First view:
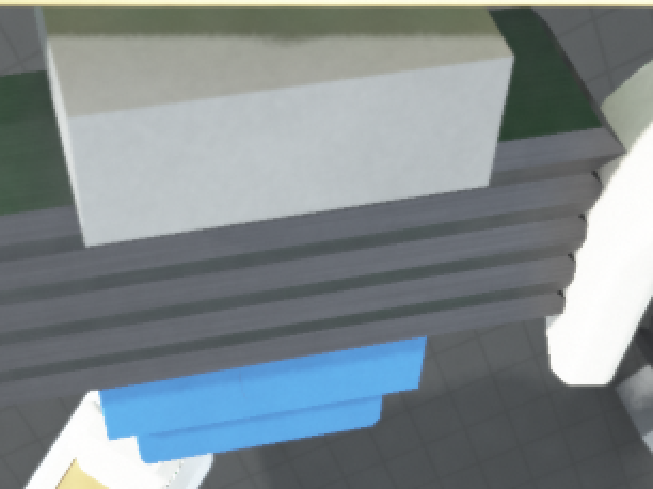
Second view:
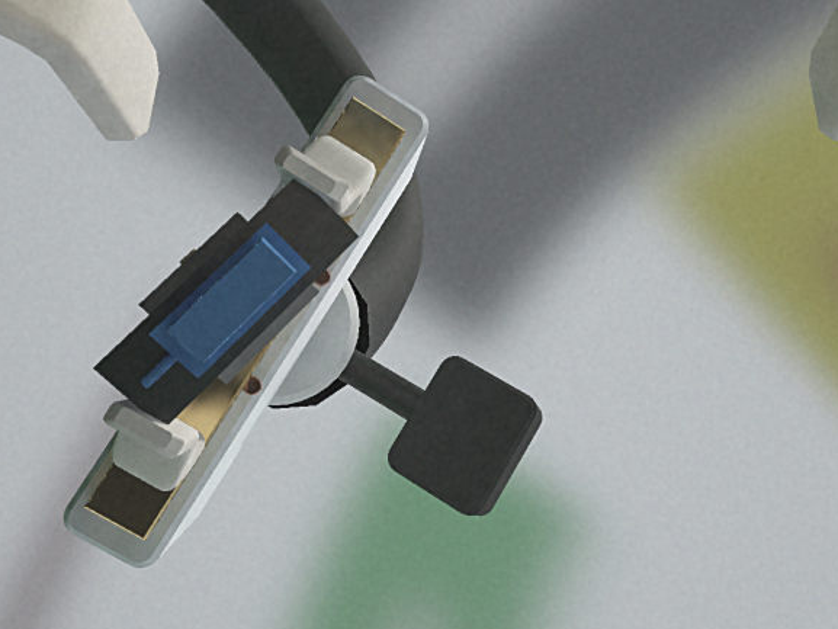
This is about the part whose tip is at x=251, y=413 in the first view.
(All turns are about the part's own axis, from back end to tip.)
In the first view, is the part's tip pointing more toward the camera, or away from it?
away

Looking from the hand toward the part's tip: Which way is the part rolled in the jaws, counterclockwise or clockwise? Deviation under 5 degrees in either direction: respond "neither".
counterclockwise

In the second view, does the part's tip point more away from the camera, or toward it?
toward
